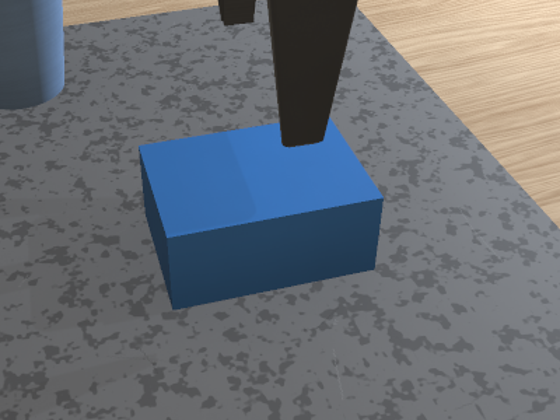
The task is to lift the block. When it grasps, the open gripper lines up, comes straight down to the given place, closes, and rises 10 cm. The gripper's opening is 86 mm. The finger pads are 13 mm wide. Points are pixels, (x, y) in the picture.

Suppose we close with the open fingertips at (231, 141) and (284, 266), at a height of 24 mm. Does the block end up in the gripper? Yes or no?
Yes
